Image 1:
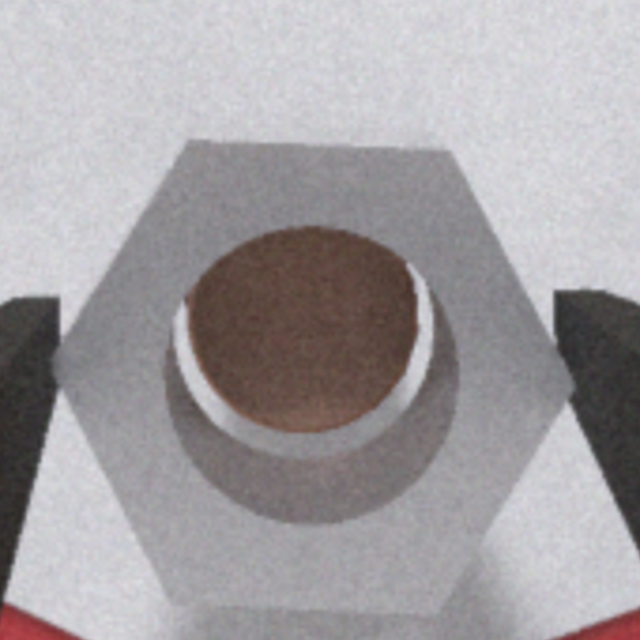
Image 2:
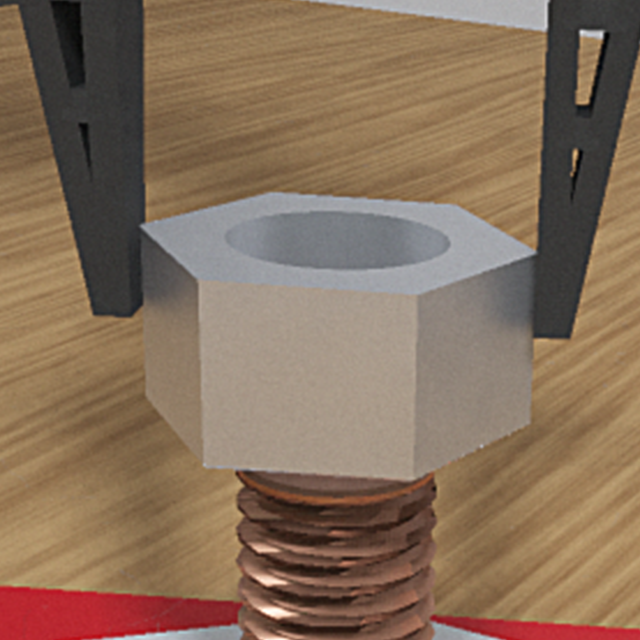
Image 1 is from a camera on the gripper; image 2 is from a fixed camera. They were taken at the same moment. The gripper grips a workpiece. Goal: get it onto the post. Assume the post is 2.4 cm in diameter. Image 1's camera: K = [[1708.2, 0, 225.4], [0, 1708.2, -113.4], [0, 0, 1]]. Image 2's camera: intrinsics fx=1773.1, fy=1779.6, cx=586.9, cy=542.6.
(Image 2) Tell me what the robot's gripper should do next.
It's lined up and straight, so slide it straight on.
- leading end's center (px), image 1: (303, 327)
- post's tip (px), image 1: (302, 317)
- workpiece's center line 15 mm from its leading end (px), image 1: (309, 361)
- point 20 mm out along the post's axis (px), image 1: (310, 360)
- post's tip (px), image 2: (337, 454)
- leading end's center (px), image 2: (337, 412)
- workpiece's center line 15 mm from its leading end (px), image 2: (338, 286)
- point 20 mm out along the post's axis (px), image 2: (337, 287)
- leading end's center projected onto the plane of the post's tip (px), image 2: (337, 454)
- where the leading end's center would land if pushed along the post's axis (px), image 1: (301, 316)
